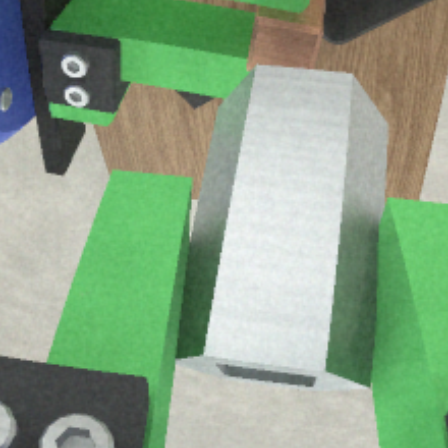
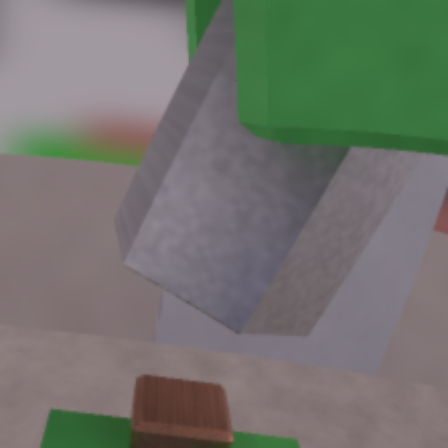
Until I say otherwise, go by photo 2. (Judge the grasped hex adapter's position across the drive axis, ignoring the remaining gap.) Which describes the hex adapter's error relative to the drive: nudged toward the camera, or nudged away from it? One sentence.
It's nudged away from the camera.
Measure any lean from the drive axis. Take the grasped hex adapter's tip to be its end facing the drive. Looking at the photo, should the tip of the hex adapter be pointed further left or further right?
It should be pointed further right.
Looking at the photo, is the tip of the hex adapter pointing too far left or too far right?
It's pointing too far left.
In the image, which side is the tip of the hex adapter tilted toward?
Left
